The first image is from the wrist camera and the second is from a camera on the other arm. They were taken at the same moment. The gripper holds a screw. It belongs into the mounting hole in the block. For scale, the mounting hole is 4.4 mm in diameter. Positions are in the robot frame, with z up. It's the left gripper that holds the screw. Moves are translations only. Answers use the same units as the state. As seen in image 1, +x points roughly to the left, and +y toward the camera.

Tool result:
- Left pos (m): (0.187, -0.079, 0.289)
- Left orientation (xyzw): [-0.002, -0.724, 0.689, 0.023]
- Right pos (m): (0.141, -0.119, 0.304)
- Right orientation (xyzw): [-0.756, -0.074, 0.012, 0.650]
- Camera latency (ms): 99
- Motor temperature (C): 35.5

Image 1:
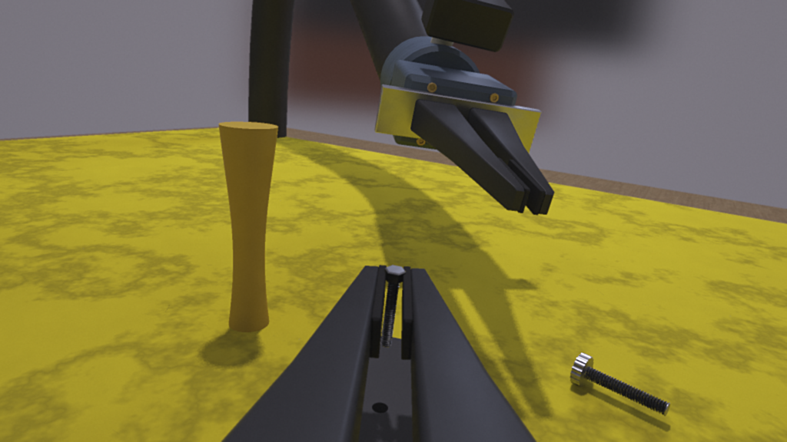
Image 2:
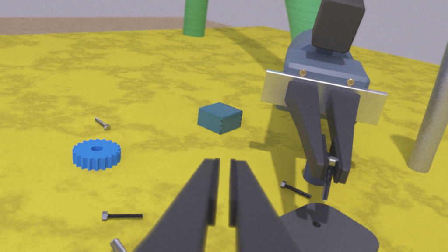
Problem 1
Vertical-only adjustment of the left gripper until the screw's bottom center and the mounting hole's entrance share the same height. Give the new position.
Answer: (0.187, -0.079, 0.272)

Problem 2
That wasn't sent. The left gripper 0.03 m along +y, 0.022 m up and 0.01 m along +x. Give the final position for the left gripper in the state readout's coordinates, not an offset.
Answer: (0.197, -0.049, 0.311)

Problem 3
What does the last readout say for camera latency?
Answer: 99 ms
